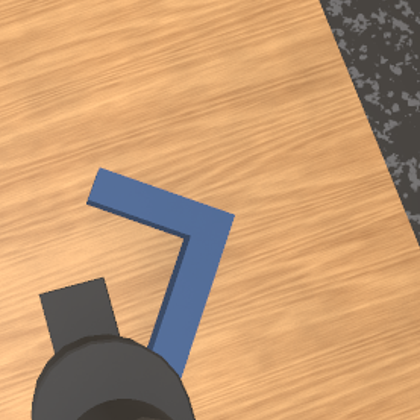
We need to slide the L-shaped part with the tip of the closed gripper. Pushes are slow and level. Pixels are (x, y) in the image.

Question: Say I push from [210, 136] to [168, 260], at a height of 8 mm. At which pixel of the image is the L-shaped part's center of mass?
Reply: [169, 260]

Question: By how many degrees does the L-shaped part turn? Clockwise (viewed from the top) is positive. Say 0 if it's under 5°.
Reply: 0
